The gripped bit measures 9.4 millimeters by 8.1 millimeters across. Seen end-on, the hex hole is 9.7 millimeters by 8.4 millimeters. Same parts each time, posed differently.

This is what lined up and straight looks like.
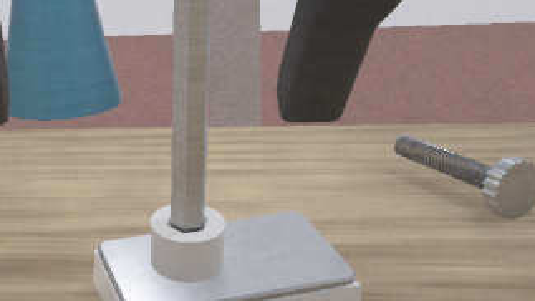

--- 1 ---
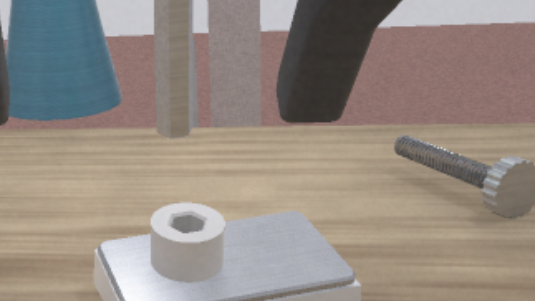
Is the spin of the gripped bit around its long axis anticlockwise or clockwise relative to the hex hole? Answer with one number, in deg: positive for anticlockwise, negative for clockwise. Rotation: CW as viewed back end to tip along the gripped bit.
-2
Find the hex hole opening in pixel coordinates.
[187, 221]
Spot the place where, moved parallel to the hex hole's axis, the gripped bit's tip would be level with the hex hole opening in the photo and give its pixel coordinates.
[173, 221]
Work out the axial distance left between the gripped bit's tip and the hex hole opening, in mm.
26 mm

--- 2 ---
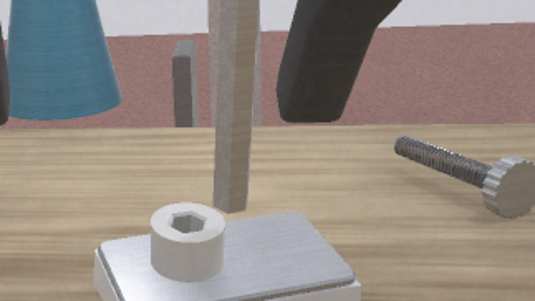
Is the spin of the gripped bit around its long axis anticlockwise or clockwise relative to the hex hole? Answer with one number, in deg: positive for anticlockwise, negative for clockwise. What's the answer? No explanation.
1
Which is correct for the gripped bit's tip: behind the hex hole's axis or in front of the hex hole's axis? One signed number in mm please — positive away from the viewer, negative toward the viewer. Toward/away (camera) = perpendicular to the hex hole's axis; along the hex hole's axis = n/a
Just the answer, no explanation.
-5
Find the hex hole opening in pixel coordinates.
[187, 221]
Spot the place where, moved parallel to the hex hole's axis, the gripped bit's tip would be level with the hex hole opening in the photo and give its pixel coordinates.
[228, 233]
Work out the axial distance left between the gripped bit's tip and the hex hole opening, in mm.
9 mm

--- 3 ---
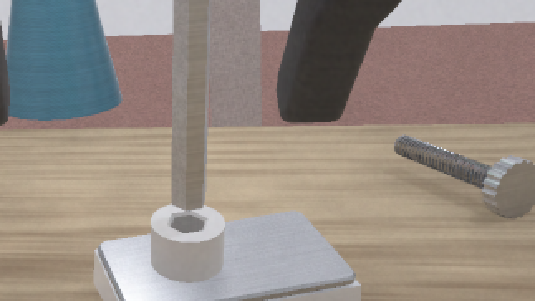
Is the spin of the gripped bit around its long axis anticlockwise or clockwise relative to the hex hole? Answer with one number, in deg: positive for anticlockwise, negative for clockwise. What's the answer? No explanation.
0
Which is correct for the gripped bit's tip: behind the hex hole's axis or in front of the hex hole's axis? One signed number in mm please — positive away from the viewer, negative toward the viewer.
0
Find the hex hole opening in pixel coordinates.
[187, 221]
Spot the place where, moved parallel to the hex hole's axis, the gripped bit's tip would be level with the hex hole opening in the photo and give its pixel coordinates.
[188, 221]
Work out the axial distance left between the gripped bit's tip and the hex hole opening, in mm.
6 mm

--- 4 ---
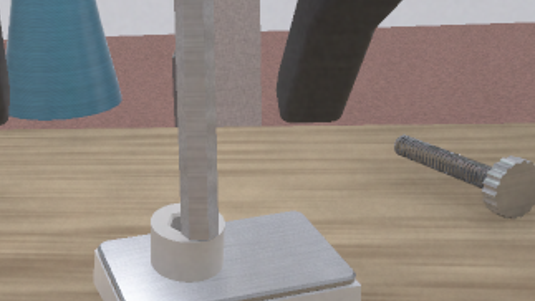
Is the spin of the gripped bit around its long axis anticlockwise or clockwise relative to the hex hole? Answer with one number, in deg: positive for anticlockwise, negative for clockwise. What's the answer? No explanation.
-23
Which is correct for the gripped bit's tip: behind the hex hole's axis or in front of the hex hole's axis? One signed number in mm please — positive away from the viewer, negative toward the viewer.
-8
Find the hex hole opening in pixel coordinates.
[187, 221]
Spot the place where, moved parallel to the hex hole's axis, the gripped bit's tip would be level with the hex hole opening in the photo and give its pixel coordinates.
[199, 240]
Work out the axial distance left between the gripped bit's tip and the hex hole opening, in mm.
1 mm

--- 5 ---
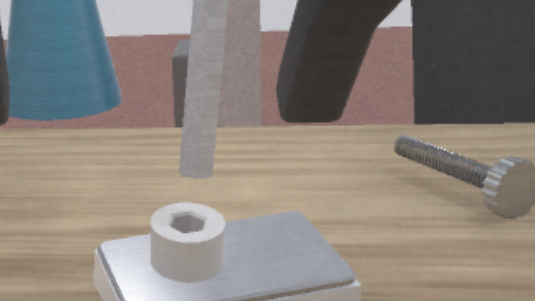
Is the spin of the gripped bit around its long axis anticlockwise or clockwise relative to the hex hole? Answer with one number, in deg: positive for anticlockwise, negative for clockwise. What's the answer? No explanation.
16
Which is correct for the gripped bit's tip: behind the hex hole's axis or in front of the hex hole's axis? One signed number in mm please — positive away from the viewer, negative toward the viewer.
5
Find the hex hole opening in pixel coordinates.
[187, 221]
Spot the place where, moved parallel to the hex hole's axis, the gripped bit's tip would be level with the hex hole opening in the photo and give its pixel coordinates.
[194, 212]
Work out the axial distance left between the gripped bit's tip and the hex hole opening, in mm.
11 mm
